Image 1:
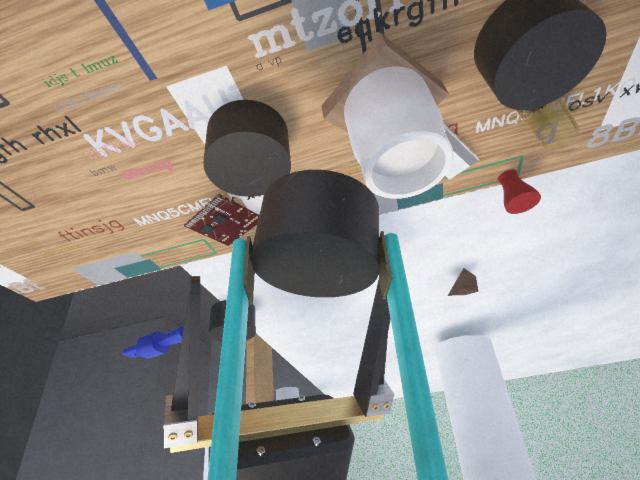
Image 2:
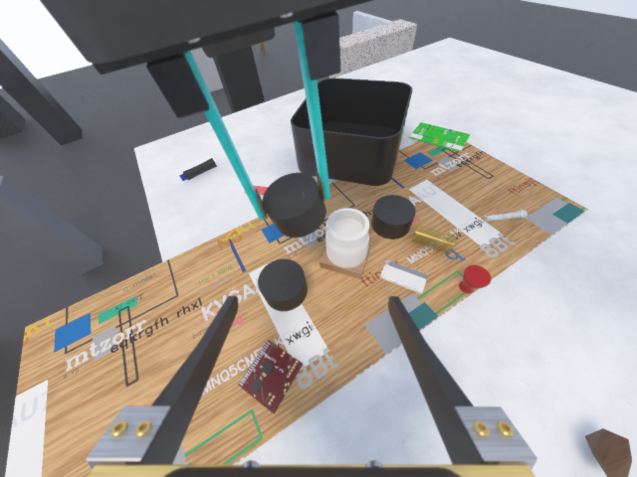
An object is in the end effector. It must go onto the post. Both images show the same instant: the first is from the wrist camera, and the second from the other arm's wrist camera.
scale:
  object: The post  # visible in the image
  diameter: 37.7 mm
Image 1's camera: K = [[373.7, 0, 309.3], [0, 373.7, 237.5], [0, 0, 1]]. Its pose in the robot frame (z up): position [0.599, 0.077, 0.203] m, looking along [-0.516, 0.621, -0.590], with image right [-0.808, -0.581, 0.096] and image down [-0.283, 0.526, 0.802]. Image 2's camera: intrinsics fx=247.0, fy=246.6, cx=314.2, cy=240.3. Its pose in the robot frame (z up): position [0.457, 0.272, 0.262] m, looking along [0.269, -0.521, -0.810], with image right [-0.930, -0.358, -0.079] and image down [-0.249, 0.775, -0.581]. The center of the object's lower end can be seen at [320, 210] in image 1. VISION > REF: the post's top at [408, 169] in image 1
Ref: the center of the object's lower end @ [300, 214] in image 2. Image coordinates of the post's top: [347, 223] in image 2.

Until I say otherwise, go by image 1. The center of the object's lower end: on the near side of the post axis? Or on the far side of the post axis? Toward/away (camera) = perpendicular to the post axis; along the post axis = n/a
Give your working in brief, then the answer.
Image 1: leading end at [320, 210], post at [408, 169]
Image 2: leading end at [300, 214], post at [347, 223]
Let g be the gap along the axis, d the offset away from image 1's camera, and s the offset to the right in image 1
s ≈ -37.2 mm
In image 1 it looks 2.3 mm out along the axis: 0.74 g + 0.67 d + 0.1 s = 2.3
In image 2 it looks 5.2 mm out along the axis: 0.64 g - 0.61 d + 0.47 s = 5.2
Solving: g = 21.4 mm, d = -14.7 mm
So: Near side
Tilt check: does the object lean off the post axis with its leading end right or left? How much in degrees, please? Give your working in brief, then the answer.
Leading end at [320, 210]
20 mm back along its center line: [315, 255]
If it were straight, that would be at [326, 254]
The difference has a component of 11.3 px left
At about 2.88 px/mm, that's 11.3 / 2.88 = 3.9 mm
Its back end leans asin(3.9 / 20) = 11° that way, so its leading end points right
So: Right, 11 deg
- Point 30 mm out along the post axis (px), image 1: [428, 225]
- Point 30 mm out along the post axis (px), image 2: [348, 198]
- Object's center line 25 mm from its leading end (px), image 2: [289, 195]
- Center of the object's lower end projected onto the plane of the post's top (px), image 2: [303, 231]
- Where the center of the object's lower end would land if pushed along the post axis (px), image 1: [314, 169]
